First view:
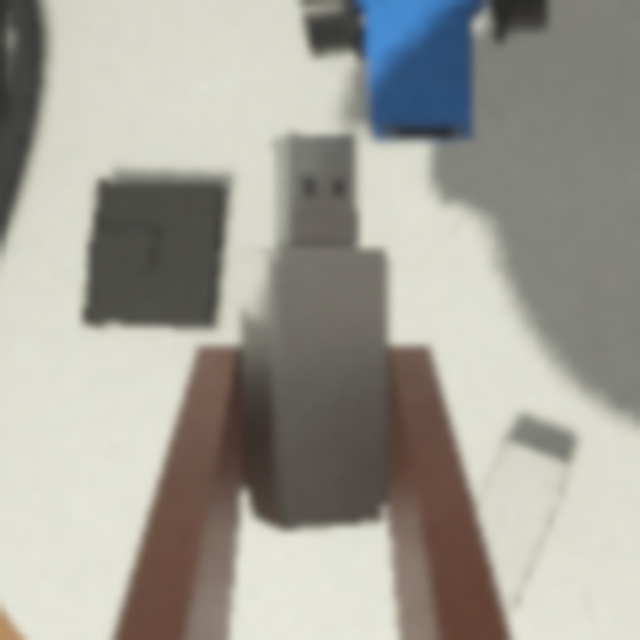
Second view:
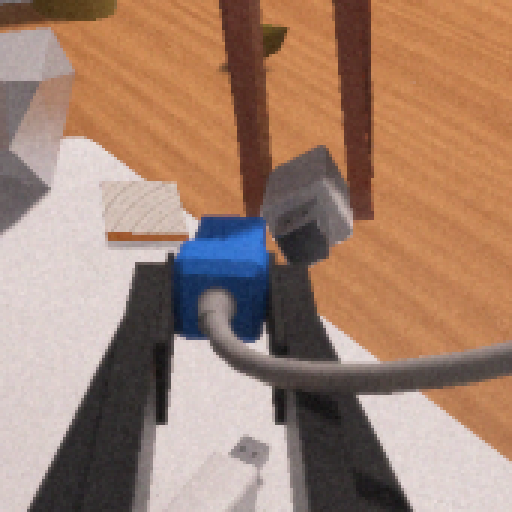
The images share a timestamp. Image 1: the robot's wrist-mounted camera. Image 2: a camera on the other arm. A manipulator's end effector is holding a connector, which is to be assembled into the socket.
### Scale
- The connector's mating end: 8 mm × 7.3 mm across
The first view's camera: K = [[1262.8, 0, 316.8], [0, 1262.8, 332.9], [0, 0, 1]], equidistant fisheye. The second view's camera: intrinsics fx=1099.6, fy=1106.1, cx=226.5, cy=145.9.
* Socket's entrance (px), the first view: (422, 133)
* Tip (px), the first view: (309, 138)
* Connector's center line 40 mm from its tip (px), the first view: (315, 508)
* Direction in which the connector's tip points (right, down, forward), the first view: [-0.02, -1.00, -0.02]
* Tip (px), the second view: (305, 246)
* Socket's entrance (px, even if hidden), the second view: (233, 244)
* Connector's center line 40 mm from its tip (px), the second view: (310, 179)
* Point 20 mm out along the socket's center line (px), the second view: (244, 204)
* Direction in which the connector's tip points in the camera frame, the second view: [-0.10, 0.25, -0.96]
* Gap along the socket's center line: 0.3 mm
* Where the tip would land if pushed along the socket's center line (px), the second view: (305, 247)
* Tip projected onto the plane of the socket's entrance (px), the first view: (309, 135)
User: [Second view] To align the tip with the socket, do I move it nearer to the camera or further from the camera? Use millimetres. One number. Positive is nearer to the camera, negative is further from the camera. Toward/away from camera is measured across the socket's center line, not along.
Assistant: -2.0
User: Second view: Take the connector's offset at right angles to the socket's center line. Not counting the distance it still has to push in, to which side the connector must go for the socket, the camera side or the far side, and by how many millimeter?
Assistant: To the far side, 2.0 mm.
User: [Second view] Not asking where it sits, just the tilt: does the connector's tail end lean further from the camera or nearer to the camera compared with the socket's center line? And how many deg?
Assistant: Further, 3 degrees
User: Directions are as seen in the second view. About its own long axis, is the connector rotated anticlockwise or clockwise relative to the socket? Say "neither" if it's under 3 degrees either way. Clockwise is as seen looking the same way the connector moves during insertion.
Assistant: Clockwise
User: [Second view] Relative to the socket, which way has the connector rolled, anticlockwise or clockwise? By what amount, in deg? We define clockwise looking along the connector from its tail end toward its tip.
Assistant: Clockwise, 30 degrees
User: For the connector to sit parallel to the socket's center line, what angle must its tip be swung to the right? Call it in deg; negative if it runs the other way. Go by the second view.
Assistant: 0
